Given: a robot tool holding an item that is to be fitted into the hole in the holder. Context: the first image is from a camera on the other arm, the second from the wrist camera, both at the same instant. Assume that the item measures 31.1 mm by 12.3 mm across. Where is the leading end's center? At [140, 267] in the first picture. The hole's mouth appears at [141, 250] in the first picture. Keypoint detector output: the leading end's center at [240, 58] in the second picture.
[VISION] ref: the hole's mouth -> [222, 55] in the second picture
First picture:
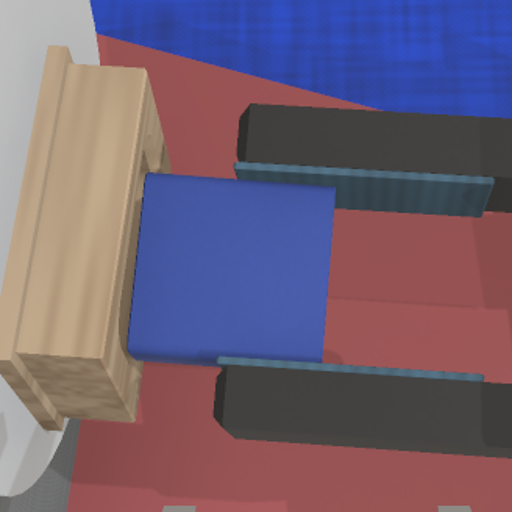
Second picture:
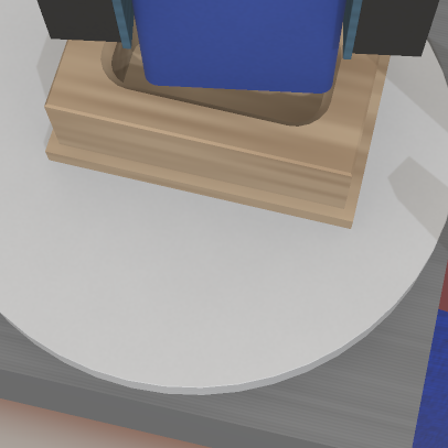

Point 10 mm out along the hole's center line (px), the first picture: [198, 254]
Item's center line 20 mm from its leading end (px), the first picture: [257, 276]
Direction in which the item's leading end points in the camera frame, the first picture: [-1.00, -0.08, 0.01]
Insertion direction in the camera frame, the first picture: [-1.00, -0.07, 0.04]
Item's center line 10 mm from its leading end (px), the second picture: [240, 21]
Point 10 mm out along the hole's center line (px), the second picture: [220, 18]
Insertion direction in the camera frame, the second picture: [-0.05, 0.28, 0.96]
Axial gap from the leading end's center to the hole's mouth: 0.4 mm
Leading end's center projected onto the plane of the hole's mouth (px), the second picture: [240, 59]
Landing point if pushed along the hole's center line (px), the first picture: [138, 267]
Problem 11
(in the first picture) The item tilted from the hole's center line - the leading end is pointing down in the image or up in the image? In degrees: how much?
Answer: 1 degree up
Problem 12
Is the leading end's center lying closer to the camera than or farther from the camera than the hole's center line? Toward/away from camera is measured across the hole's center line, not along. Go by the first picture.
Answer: Closer
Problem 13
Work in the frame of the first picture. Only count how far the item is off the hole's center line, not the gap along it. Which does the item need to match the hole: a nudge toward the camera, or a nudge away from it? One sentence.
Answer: It needs a nudge away from the camera.
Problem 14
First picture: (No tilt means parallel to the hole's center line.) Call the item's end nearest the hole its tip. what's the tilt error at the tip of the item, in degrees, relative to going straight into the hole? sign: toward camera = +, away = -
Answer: +2°
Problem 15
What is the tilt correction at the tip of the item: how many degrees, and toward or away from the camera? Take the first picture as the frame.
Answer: 2° away from the camera
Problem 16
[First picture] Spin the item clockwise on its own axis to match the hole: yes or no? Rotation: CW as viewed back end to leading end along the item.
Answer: Yes
